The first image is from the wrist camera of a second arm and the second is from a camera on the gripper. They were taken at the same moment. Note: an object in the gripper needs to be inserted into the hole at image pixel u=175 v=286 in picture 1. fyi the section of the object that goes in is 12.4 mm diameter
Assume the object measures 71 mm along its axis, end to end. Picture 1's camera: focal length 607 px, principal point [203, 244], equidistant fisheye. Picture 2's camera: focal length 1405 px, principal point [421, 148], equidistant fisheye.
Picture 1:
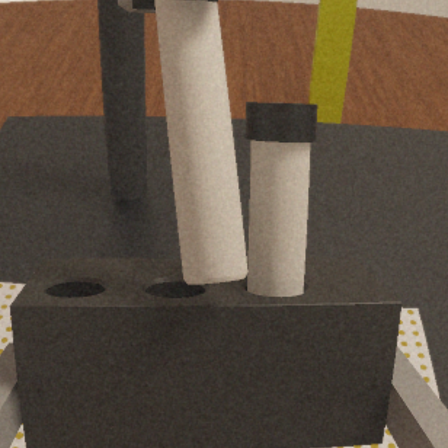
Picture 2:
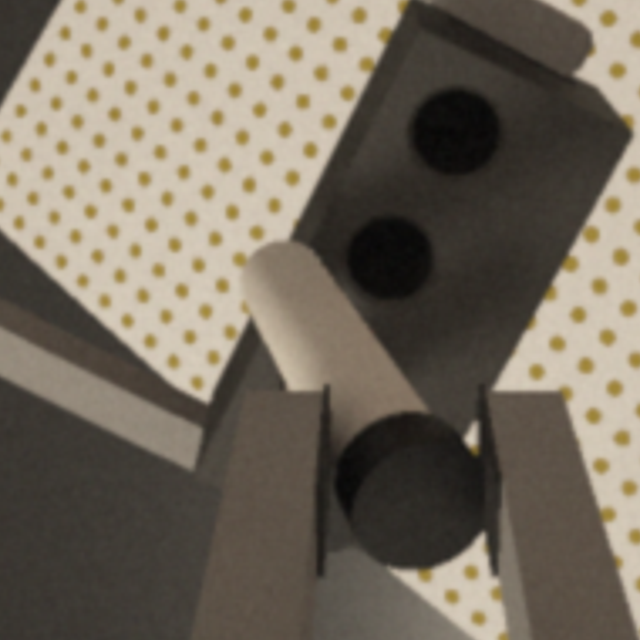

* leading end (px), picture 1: [216, 280]
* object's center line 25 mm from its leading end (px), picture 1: [202, 151]
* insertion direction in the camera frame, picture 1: [-0.01, 0.97, 0.24]
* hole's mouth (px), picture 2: [390, 261]
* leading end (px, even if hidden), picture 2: [280, 278]
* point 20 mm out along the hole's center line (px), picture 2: [393, 308]
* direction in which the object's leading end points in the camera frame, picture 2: [-0.29, -0.24, 0.92]
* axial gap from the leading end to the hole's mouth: 5.8 mm
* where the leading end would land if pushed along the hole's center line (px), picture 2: [282, 265]
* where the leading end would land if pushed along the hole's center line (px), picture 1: [215, 309]

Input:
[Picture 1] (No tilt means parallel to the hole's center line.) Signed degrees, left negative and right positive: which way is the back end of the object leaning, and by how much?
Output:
-7°

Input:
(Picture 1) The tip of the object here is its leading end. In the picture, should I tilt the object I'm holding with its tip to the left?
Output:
Yes

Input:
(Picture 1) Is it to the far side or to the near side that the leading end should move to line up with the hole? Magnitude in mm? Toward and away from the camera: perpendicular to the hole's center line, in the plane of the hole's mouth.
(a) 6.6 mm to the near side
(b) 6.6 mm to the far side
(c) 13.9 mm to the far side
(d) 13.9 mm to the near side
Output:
c

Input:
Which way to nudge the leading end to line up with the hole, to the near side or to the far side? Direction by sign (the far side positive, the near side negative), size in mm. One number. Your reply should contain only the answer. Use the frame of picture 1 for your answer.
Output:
13.9

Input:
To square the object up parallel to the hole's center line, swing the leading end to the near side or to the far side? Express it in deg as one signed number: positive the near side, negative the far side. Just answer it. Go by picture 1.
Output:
-13

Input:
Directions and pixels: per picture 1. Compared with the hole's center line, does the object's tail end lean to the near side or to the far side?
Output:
far side

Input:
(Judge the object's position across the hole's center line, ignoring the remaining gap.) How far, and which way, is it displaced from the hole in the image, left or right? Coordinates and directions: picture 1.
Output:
8.3 mm right

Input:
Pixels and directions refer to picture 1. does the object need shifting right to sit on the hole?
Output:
no

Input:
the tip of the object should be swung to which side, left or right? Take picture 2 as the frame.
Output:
right
